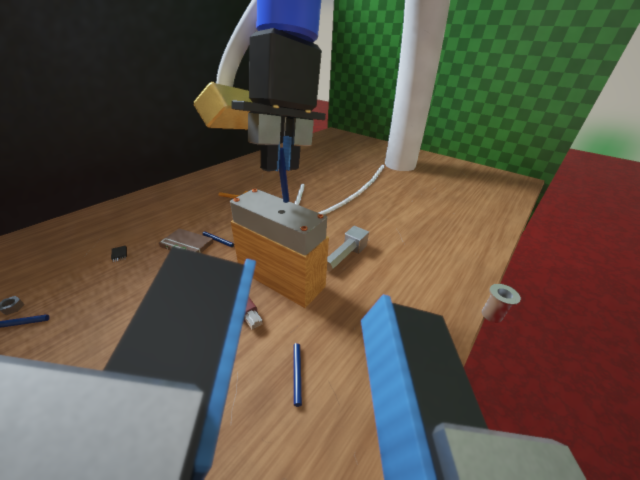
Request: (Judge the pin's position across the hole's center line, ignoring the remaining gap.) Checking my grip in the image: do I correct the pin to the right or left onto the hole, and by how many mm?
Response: Left, 5.0 mm
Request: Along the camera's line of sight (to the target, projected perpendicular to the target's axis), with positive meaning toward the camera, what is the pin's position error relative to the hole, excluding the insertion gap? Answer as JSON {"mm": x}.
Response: {"mm": -6.3}
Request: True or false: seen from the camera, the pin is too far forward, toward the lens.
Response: False
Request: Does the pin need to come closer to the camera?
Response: Yes.
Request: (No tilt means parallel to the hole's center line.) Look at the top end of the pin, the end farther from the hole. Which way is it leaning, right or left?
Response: Left
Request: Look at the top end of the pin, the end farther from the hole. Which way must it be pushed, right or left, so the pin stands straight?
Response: Right
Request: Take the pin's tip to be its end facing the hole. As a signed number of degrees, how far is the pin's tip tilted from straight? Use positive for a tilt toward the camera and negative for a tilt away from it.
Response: -3.1°
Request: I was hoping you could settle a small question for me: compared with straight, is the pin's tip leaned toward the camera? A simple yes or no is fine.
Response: No
